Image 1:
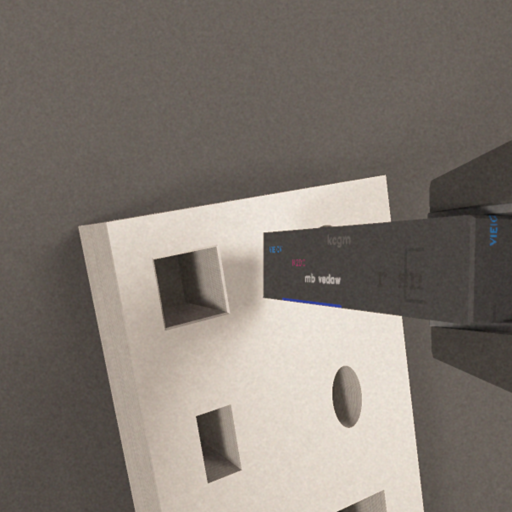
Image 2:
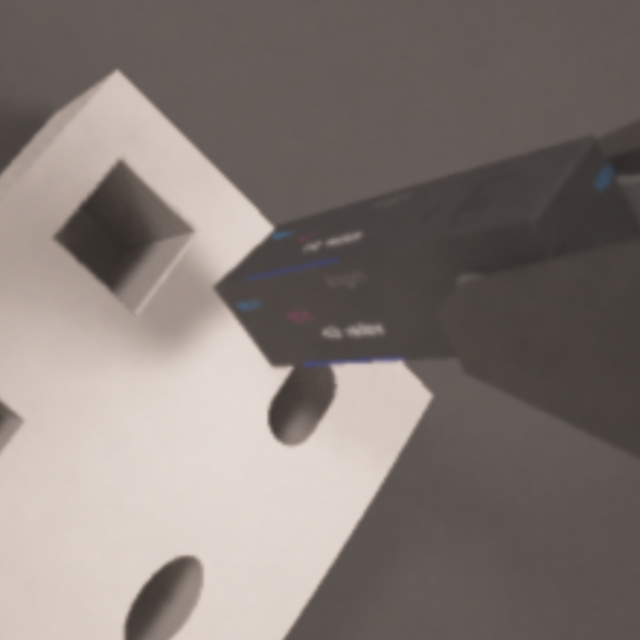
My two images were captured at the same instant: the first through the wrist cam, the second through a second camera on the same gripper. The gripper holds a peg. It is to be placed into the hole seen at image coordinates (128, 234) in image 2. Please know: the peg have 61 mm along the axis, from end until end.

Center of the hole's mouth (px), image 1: (192, 286)
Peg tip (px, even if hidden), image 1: (290, 265)
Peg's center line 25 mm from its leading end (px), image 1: (354, 266)
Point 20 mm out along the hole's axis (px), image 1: (227, 292)
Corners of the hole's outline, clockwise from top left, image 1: (154, 259), (217, 246), (228, 312), (166, 328)
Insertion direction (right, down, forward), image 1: [-0.43, -0.07, 0.90]
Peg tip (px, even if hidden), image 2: (273, 295)
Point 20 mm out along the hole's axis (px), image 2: (186, 217)
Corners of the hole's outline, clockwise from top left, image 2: (122, 157), (197, 231), (135, 312), (55, 238)
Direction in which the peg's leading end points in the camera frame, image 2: [-0.44, 0.10, 0.89]
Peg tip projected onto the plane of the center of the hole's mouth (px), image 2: (219, 301)
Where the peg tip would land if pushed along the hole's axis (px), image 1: (255, 263)
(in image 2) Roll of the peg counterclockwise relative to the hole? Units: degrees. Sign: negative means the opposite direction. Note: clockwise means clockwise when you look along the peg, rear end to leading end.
-11
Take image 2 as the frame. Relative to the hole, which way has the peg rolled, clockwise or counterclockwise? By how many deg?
11° clockwise
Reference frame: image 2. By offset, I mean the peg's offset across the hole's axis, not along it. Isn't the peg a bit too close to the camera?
No
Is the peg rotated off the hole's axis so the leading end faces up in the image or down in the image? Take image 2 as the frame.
Down
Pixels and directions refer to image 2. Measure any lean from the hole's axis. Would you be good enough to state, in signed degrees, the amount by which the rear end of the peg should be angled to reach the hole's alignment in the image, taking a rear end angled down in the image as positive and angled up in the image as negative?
+2°
